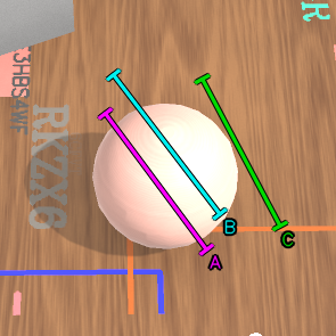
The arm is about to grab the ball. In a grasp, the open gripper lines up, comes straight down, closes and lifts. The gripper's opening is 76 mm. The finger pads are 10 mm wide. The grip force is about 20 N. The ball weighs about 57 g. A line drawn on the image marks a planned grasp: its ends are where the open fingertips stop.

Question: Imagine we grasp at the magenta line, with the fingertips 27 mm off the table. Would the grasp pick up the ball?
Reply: Yes.
